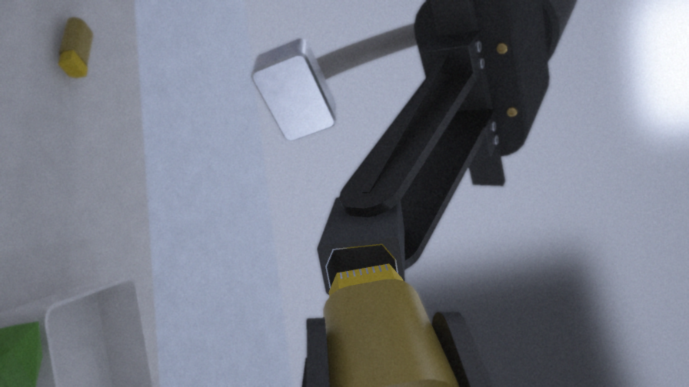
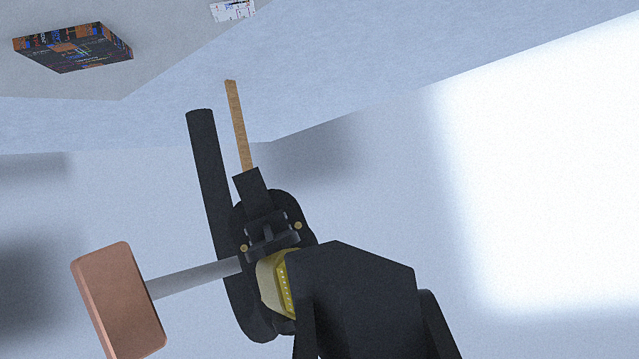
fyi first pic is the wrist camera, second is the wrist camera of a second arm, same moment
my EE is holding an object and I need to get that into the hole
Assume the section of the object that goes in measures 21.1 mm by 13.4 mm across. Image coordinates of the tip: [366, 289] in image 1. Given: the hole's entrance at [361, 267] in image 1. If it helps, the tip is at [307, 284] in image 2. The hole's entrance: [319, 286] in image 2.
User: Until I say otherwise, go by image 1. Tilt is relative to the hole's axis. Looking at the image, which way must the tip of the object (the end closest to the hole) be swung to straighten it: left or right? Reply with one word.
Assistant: right
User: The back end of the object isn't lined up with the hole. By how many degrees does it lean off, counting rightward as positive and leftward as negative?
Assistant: +11°
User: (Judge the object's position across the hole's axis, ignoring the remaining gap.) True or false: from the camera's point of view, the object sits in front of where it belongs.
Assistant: True
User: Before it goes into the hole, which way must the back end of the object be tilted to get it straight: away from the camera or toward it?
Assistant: The back end must be tilted 3° away from the camera.
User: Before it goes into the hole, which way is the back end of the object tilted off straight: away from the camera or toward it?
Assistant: The back end is tilted 3° toward the camera.
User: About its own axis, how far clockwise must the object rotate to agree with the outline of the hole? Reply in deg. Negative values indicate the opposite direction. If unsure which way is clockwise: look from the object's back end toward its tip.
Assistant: -1
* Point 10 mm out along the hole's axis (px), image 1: [358, 283]
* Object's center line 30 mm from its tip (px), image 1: [382, 354]
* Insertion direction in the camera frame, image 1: [0.11, -0.34, 0.94]
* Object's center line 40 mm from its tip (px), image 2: [281, 281]
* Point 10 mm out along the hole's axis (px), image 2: [308, 279]
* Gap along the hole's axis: 13.3 mm
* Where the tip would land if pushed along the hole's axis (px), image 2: [320, 295]
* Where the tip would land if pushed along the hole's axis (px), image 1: [369, 266]
